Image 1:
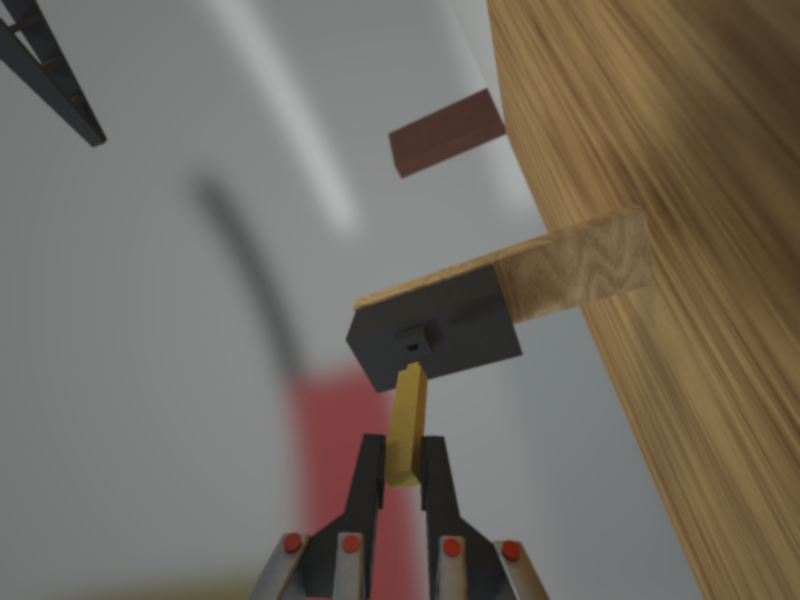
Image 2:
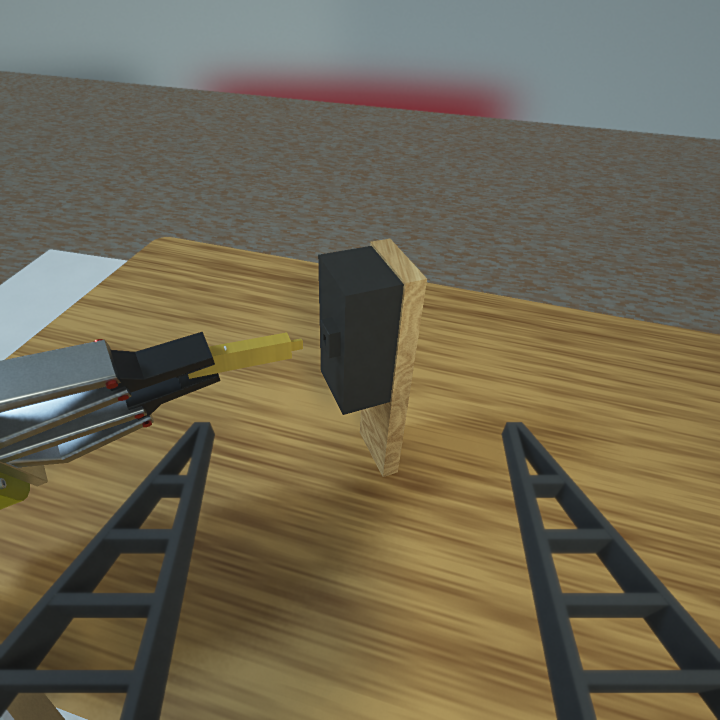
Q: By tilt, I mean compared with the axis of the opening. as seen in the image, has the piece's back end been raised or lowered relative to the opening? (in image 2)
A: it's been raised.

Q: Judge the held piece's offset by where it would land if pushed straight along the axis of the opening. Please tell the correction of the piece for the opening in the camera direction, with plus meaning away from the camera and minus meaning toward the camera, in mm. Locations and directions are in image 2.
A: -1.7 mm

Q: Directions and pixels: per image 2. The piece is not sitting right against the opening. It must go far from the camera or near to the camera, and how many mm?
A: Near to the camera, by 1.7 mm.

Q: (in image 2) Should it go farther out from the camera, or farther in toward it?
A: Farther in toward the camera, 1.7 mm.
